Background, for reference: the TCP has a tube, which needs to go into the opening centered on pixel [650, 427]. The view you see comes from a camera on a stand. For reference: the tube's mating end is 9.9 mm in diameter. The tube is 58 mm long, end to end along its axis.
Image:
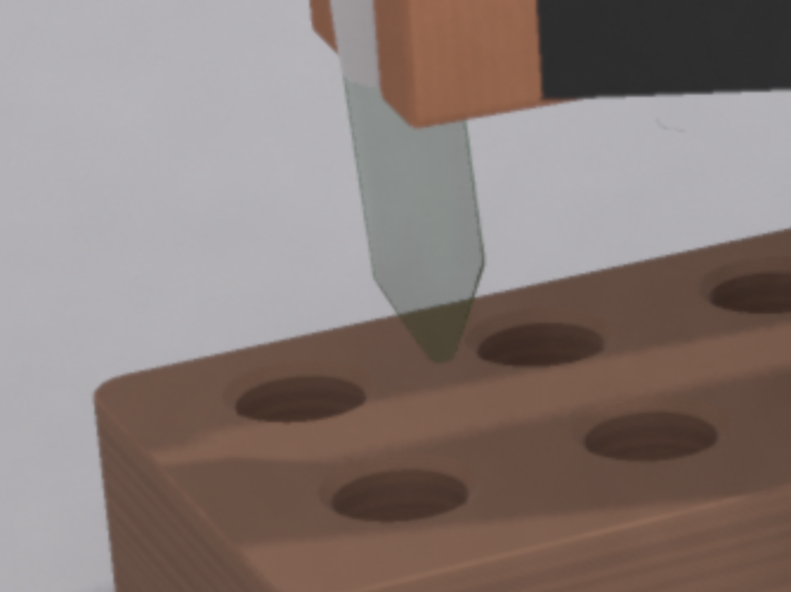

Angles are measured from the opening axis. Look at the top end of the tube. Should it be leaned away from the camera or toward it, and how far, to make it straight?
Away from the camera, 6 degrees
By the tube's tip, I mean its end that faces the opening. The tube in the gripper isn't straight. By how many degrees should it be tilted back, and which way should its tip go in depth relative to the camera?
6°, tip toward the camera
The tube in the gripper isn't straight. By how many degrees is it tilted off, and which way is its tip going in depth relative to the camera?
6°, tip away from the camera
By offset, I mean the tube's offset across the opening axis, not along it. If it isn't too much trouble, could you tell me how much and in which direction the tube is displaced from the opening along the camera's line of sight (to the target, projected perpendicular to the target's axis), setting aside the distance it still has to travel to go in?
4.4 mm toward the camera
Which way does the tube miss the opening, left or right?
left
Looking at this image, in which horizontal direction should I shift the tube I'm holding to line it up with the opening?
To the right.
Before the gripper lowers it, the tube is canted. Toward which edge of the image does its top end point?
Left
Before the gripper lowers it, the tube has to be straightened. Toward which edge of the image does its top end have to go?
Right
